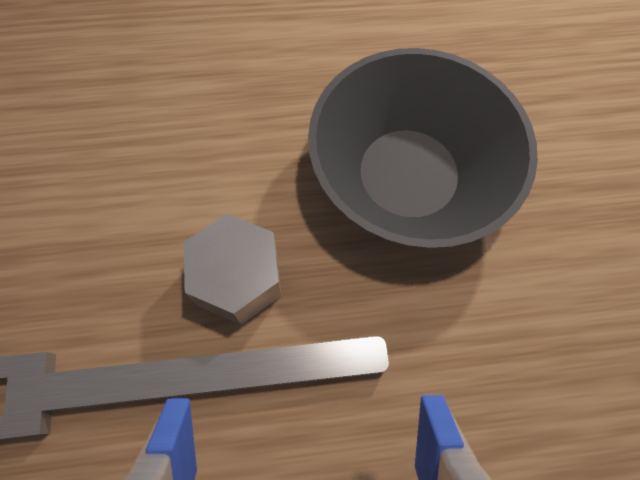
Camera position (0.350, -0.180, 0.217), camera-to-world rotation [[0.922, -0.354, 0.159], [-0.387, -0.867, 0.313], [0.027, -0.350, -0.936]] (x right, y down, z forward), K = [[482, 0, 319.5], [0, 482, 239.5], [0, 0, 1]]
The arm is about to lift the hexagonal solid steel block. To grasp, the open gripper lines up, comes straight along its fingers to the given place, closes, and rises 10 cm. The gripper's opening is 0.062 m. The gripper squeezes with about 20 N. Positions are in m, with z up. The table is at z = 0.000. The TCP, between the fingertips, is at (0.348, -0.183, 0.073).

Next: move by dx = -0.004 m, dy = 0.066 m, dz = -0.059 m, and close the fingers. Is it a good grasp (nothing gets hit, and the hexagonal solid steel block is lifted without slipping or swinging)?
Yes

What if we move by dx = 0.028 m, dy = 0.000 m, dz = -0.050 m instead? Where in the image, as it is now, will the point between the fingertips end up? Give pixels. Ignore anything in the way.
(373, 400)
